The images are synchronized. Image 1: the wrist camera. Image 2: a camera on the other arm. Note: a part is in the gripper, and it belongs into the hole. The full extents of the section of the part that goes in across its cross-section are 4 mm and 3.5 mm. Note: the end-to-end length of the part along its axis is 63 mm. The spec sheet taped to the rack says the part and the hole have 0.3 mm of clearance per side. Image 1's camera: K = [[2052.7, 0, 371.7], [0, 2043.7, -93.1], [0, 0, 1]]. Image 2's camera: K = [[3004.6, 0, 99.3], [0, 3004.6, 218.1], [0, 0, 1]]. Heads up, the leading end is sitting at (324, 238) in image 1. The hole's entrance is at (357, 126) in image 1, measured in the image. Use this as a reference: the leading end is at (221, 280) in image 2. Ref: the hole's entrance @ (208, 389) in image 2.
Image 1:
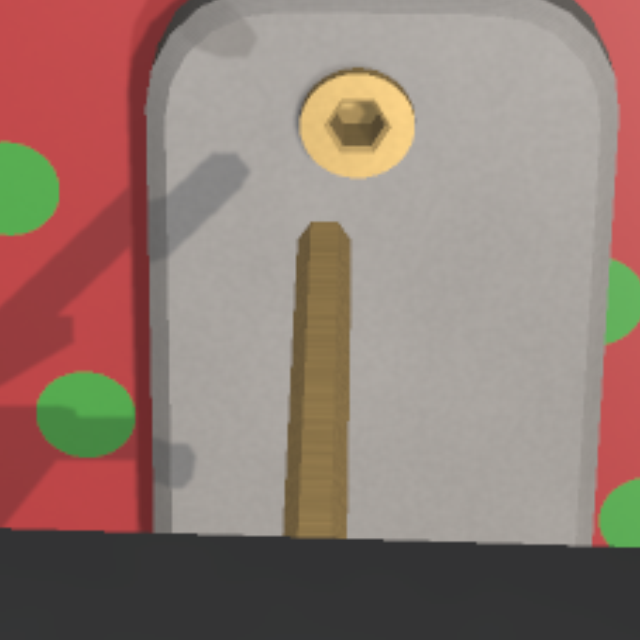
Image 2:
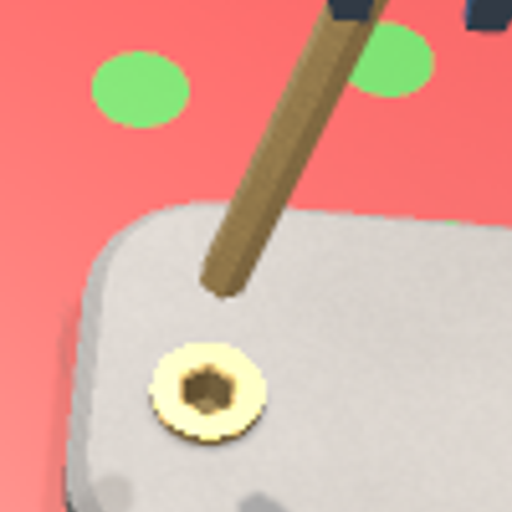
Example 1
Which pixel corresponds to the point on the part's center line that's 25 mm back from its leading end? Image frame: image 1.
(316, 491)
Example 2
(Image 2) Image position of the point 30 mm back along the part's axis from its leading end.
(332, 51)
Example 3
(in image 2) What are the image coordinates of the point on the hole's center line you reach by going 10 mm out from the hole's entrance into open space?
(215, 323)
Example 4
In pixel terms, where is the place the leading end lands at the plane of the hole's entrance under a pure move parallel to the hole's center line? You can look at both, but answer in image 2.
(206, 413)
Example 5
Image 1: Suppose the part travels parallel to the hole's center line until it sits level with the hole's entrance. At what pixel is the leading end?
(328, 126)
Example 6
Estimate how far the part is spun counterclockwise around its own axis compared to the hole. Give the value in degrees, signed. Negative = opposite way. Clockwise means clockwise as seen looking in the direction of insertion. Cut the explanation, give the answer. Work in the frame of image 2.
0.0
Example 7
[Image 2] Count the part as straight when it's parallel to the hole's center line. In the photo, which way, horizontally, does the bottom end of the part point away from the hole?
Left
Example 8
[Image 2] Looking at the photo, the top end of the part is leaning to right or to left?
right
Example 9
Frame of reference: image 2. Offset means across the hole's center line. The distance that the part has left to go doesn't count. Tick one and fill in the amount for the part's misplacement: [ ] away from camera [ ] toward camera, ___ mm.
Toward camera, 2 mm
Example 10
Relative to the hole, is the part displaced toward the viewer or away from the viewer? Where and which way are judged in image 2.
Toward the viewer
